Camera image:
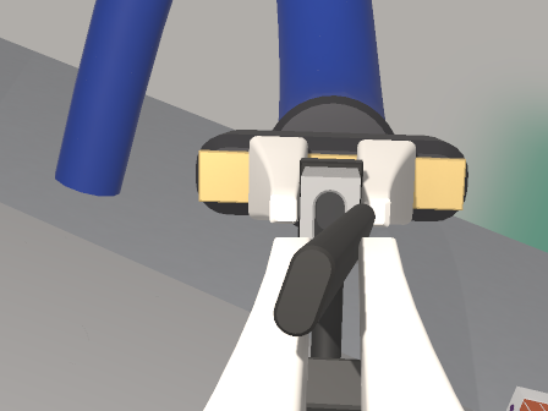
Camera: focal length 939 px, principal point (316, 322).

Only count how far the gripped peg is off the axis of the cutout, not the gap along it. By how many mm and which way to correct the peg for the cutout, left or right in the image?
6 mm left

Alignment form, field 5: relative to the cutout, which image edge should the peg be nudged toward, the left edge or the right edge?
Left edge

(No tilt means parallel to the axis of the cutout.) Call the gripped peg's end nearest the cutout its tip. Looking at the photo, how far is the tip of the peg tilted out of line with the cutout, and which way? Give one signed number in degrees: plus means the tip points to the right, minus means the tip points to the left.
5.6°

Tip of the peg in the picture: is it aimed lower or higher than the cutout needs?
lower

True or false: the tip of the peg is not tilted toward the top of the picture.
True

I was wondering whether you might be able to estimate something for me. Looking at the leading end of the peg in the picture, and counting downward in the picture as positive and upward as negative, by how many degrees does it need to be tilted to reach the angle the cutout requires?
-3.0°

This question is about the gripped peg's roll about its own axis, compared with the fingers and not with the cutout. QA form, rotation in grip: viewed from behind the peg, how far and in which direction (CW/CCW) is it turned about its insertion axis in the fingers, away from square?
19.5° CW

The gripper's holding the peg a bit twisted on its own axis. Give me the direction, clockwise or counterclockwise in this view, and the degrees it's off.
Clockwise, 19.5°

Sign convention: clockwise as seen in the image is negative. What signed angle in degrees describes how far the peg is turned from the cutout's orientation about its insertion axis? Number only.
-17.6

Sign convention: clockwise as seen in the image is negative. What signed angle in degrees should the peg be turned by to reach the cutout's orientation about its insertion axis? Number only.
17.6
